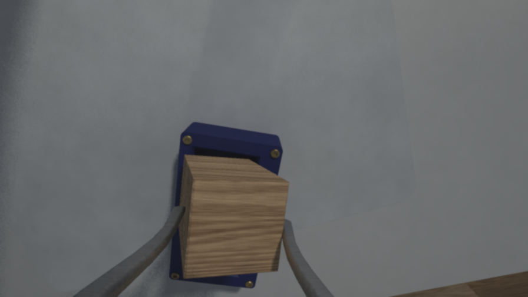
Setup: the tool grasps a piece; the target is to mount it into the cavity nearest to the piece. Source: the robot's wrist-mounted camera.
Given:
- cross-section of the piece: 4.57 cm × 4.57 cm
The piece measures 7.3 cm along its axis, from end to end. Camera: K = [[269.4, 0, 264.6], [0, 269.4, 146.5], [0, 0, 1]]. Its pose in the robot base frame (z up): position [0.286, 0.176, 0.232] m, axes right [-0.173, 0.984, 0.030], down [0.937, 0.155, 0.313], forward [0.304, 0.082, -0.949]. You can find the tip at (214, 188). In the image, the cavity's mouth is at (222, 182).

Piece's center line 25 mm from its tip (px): (220, 198)
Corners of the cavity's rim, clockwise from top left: (193, 148), (257, 158), (248, 213), (188, 205)
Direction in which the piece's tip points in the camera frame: [-0.33, -0.11, 0.94]
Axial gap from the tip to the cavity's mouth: 11.2 mm
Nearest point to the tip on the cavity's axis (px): (220, 189)
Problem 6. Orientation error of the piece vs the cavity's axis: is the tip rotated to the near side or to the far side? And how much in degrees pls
16° to the far side
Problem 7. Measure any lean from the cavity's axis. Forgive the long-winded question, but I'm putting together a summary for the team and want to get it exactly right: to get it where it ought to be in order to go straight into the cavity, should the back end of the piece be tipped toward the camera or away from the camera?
Away
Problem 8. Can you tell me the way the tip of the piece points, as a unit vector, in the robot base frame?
[0.24, -0.27, -0.93]
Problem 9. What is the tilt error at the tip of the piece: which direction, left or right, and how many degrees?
Left, 13°
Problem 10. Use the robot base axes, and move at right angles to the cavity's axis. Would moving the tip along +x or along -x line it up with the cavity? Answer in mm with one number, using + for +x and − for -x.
0.2
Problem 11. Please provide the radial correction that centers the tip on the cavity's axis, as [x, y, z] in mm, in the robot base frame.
[0.2, 4.2, 0.0]
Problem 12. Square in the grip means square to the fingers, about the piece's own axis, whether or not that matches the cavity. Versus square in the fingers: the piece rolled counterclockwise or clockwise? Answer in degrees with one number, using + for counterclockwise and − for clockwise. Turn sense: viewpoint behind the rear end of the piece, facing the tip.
2
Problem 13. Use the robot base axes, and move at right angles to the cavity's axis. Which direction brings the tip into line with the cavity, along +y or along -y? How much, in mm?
4.2 mm +y
